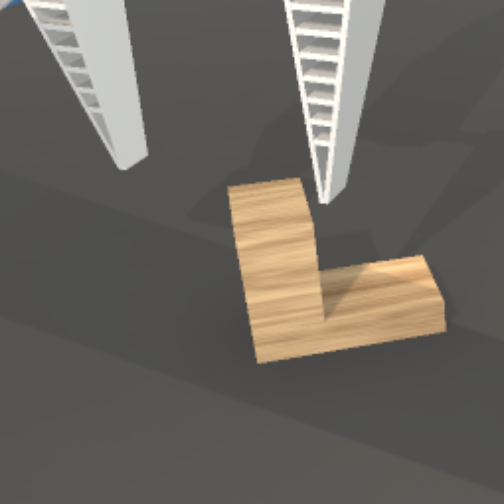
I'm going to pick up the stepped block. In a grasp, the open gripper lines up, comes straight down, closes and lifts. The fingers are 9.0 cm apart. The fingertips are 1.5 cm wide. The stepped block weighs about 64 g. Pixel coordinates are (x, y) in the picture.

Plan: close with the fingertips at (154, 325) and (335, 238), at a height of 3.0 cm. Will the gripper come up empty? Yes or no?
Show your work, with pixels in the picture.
Way in: clear.
The fingers overlap it by 3.2 cm from their tips.
Width at the pads: 3.9 cm
Once gripped, the pads press on it head-on.
Weight: about 64 g
Center of mass: (309, 280), 1.3 cm horizontally from the middle of where it's gripped
The pads can hold that.
Answer: No
